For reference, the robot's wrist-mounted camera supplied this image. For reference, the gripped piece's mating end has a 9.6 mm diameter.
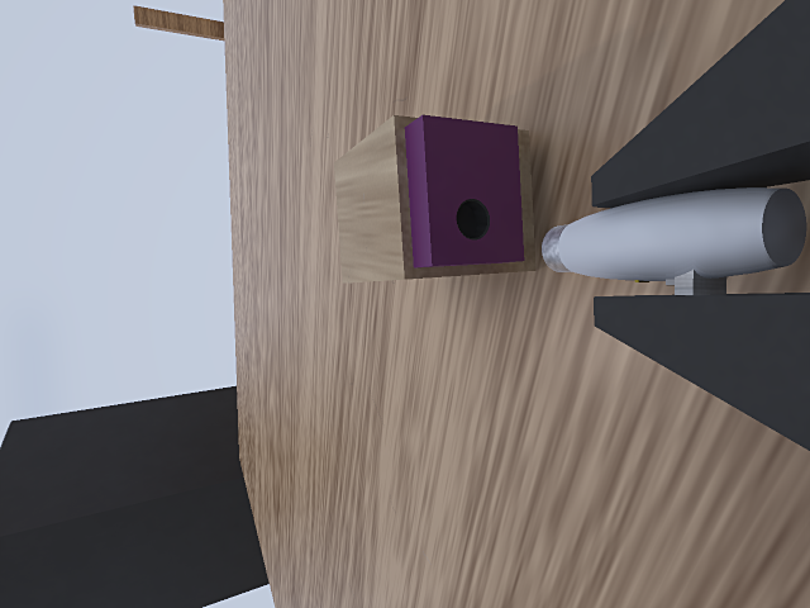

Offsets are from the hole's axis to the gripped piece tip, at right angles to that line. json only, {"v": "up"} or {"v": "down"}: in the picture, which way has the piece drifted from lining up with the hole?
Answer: {"v": "down"}
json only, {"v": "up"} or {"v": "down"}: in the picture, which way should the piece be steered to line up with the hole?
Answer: {"v": "up"}
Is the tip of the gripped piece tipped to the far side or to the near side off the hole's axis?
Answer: far side
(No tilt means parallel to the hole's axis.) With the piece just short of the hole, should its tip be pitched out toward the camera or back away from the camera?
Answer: Out toward the camera
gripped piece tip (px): [558, 249]
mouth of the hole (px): [473, 219]
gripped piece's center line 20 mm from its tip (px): [644, 241]
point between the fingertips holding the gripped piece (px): [608, 252]
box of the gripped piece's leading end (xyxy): [541, 227, 575, 271]
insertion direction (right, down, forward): [-0.46, -0.02, 0.89]
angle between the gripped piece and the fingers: 4°
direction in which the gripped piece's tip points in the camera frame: [-0.41, -0.04, 0.91]
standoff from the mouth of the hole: 28.8 mm
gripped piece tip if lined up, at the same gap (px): [555, 199]
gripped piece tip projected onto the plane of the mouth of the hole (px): [476, 258]
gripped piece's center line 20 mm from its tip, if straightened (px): [648, 239]
